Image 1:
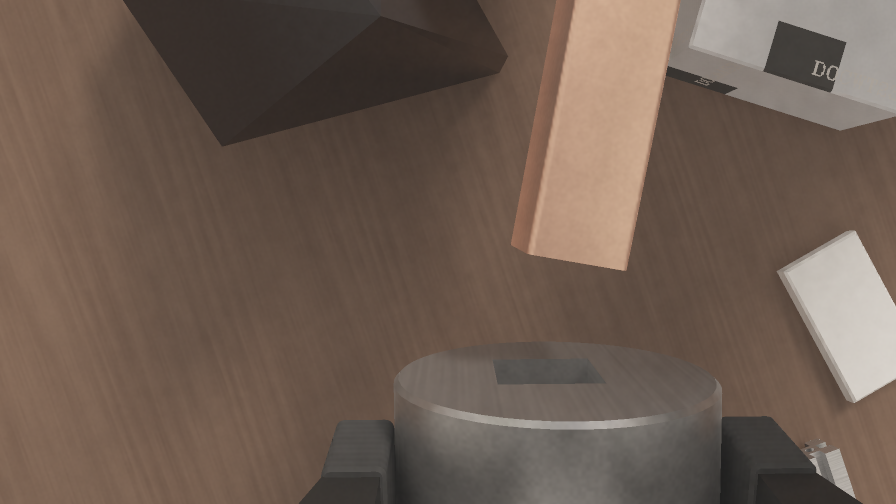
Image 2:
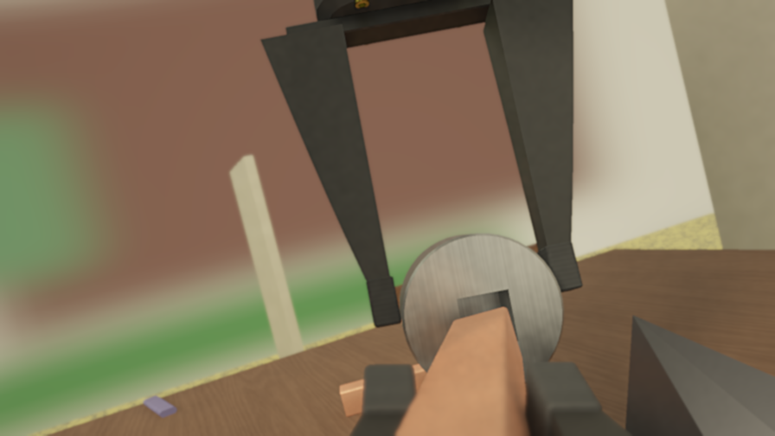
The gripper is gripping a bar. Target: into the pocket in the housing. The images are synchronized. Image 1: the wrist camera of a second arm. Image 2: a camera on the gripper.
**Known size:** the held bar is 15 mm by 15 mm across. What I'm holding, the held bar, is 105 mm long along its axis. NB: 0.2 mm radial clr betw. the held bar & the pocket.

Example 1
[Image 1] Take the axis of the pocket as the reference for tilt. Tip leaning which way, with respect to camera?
Toward the camera.

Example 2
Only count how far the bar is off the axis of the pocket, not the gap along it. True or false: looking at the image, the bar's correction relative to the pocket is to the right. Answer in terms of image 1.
False

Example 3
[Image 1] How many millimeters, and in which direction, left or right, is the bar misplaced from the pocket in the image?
3.0 mm, right

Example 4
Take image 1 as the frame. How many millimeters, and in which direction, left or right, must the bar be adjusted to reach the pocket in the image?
3.0 mm, left

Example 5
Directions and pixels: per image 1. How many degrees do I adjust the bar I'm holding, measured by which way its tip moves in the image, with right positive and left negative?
11°

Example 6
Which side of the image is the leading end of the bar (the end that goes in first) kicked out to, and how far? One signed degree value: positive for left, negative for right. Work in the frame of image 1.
11°

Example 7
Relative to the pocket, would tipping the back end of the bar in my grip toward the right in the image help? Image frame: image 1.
No

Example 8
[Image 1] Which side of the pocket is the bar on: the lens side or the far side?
the far side
